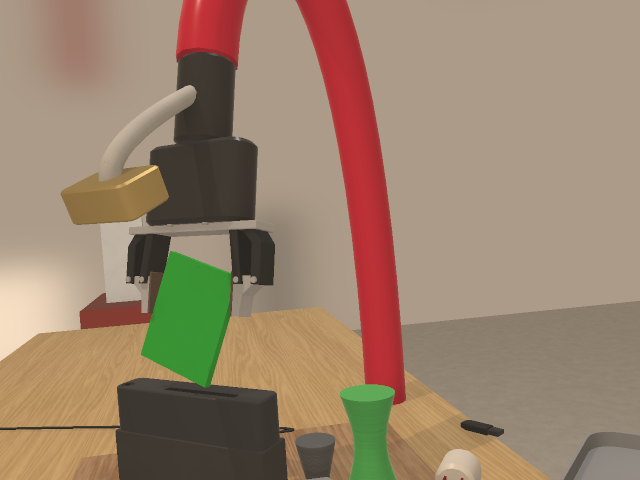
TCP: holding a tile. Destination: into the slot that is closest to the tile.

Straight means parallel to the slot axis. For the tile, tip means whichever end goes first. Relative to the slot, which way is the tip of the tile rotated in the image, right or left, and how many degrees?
Left, 20 degrees

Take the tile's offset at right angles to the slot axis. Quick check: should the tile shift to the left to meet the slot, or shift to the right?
It should shift to the right.

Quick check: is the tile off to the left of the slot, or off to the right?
It's off to the left.
